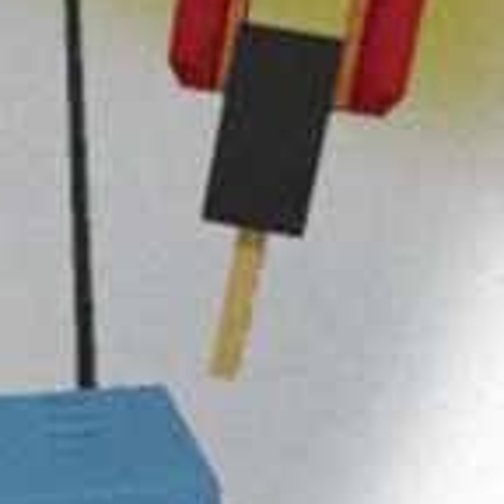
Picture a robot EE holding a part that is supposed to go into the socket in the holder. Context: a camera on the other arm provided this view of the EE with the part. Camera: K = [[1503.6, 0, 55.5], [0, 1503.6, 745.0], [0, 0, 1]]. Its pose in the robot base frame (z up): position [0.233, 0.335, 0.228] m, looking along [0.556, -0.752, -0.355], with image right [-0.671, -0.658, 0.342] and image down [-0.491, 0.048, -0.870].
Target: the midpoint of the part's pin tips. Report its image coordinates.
(227, 362)

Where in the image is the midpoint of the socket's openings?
(71, 423)

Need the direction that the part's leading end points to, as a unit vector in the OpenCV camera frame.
[-0.17, 0.91, 0.37]

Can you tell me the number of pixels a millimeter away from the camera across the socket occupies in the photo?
2.1

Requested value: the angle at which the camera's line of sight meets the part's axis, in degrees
83 degrees

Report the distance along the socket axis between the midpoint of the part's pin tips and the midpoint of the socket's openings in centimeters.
0.50 cm

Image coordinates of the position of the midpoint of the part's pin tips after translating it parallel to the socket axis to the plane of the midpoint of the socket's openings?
(228, 413)

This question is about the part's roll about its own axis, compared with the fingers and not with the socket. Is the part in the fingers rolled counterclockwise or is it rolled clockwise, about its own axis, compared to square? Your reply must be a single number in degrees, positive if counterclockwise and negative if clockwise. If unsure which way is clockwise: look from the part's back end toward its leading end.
0

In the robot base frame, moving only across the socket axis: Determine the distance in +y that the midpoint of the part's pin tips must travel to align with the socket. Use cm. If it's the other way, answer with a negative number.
0.99

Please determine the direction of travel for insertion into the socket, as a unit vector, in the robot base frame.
[-0.27, -0.30, -0.91]

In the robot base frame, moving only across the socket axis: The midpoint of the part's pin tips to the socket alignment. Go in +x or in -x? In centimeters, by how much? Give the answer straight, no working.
+x, 1.06 cm

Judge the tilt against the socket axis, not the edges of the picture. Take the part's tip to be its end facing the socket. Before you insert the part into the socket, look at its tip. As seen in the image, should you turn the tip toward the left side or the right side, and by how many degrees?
The right side, 13 degrees

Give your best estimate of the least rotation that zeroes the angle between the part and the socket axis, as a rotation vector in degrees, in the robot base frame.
[-10, 8, 0]

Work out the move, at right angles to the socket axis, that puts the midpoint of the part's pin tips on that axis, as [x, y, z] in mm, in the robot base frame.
[10.6, 9.9, -6.4]

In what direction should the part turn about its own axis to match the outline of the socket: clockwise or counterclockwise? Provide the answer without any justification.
Counterclockwise

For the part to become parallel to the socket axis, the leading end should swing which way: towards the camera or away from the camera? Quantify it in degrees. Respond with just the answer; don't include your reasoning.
Away, 2 degrees

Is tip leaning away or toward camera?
toward

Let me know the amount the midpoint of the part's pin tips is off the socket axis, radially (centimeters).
1.58 cm
